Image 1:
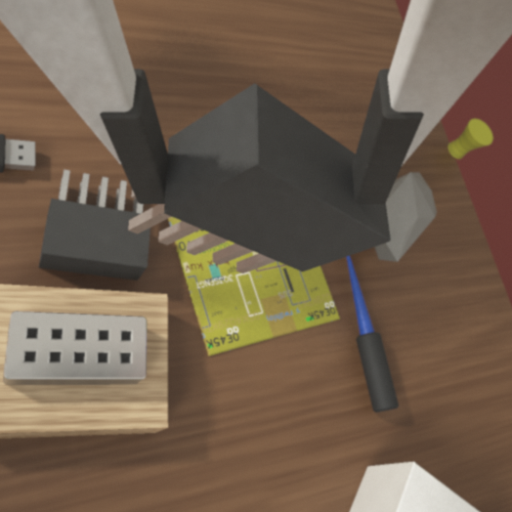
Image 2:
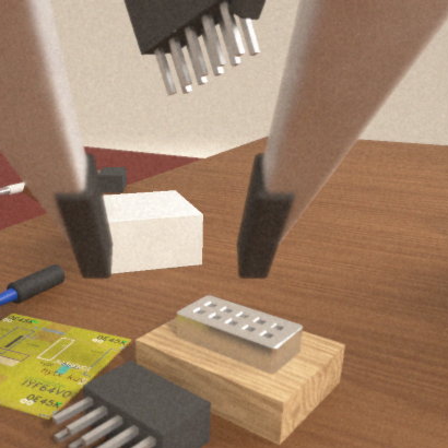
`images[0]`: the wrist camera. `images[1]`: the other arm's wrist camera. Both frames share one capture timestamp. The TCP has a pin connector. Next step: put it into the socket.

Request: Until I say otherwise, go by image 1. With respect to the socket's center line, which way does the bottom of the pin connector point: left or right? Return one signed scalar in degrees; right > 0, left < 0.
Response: -23.7

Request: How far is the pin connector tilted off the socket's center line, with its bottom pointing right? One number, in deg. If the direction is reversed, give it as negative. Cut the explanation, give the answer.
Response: -23.7

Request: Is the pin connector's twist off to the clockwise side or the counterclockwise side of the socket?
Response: clockwise

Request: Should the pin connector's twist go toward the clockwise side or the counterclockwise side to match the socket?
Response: counterclockwise

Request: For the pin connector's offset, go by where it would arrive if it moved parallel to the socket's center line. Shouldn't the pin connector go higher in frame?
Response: No

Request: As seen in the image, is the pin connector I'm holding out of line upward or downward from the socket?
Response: upward
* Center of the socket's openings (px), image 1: (80, 345)
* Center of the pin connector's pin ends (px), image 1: (191, 233)
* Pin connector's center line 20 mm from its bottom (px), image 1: (253, 204)
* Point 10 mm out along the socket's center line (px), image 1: (84, 338)
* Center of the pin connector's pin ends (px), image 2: (211, 75)
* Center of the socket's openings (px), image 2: (238, 318)
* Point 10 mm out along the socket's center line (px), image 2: (239, 296)
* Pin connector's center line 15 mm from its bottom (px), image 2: (198, 30)
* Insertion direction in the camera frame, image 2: [0.00, 0.91, 0.41]
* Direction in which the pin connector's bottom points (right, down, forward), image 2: [0.31, 0.94, 0.14]
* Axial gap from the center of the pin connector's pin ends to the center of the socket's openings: 91 mm
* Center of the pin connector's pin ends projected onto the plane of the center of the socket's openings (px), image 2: (205, 314)
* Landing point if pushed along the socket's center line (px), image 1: (115, 330)
